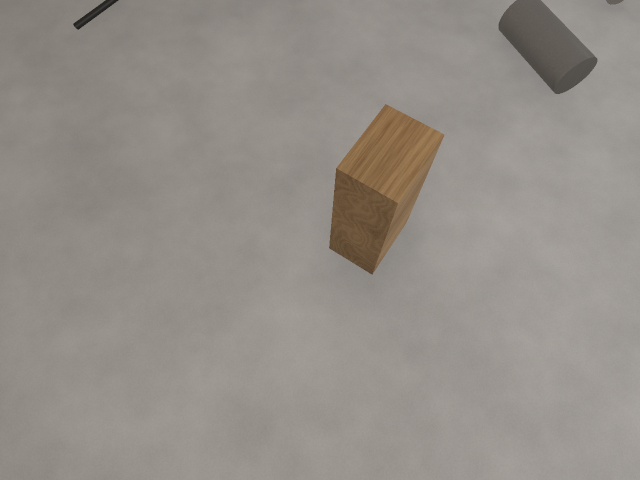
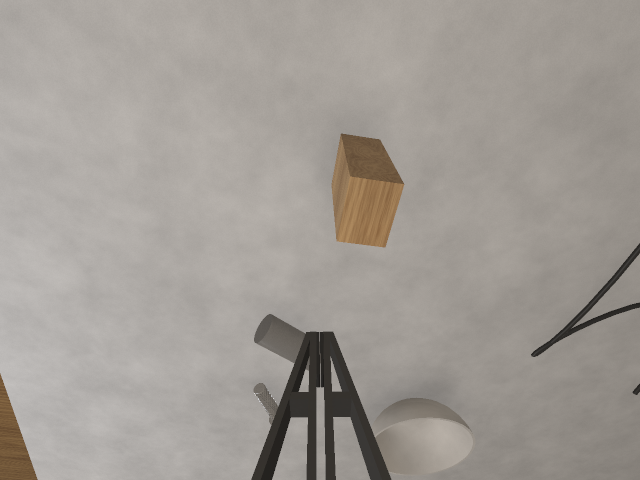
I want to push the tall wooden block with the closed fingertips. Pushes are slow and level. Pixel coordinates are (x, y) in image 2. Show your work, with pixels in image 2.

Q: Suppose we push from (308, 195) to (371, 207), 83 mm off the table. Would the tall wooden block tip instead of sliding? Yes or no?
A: Center of mass: (360, 184)
The push is 83 mm up, and the edge of the base is 16 mm past the center of mass.
Tipping takes table friction over about 0.2, and most tables have more.
Answer: Yes
